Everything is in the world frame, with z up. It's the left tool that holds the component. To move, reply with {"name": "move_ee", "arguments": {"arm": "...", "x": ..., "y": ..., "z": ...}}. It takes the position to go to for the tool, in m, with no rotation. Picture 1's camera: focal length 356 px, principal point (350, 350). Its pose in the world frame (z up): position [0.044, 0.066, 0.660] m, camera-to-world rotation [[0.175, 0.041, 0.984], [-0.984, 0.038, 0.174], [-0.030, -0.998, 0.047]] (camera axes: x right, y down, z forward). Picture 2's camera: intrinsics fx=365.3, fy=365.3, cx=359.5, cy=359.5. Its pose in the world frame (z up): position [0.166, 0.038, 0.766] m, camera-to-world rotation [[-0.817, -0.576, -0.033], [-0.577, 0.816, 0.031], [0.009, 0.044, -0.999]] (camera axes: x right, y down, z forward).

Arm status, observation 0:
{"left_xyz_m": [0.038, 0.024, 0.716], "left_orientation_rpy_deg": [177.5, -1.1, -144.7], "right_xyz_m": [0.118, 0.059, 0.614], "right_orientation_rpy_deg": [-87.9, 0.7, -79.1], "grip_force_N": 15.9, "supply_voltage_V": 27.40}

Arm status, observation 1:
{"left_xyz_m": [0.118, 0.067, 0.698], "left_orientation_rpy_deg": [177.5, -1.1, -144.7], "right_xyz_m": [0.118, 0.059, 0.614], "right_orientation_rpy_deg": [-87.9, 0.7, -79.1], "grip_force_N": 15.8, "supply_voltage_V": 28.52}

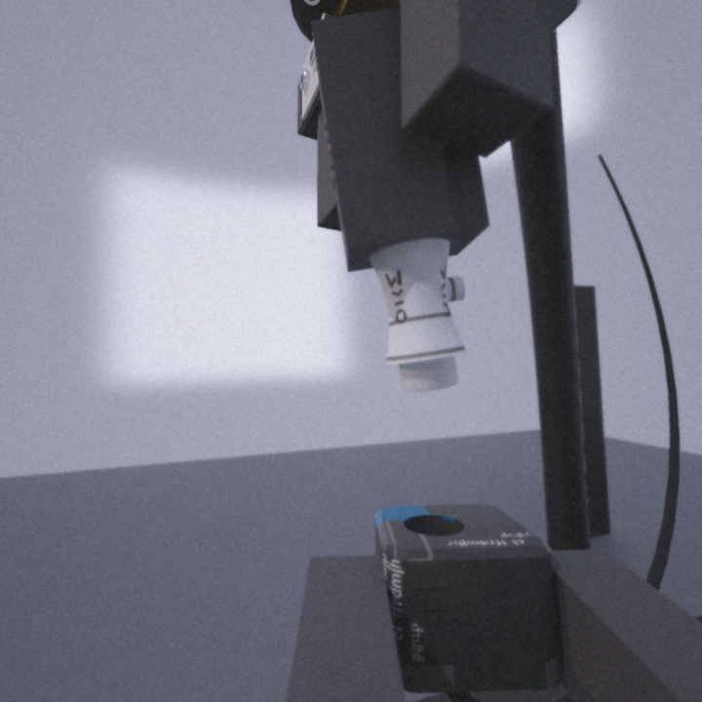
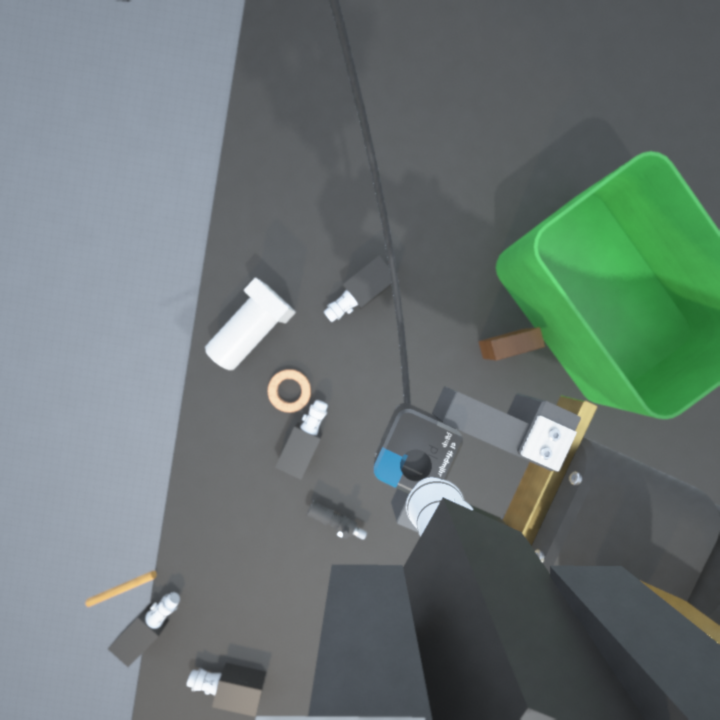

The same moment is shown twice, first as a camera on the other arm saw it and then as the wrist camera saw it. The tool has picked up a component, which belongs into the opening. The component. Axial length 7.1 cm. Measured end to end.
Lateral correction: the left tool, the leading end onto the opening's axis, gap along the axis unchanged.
{"name": "move_ee", "arguments": {"arm": "left", "x": 0.120, "y": 0.068, "z": 0.698}}
